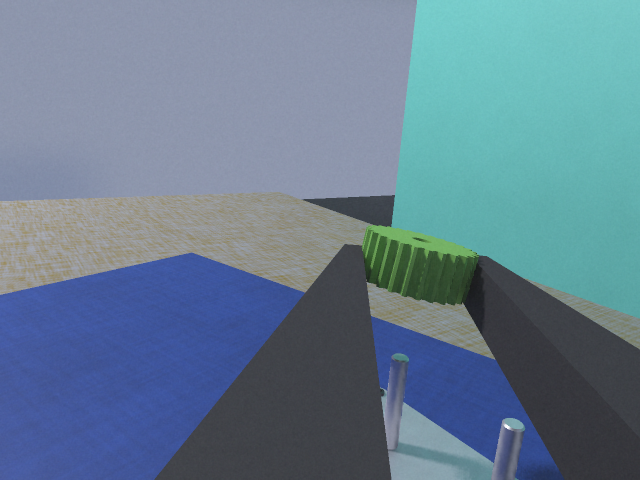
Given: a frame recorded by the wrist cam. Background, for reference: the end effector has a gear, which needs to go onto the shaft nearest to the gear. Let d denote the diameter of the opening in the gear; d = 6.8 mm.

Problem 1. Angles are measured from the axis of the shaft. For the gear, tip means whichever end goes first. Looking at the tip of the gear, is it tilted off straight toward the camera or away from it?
Toward
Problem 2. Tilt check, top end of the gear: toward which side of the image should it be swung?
Left
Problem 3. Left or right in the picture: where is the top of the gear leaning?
Right
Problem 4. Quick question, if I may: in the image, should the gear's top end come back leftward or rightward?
It should come back 8° leftward.
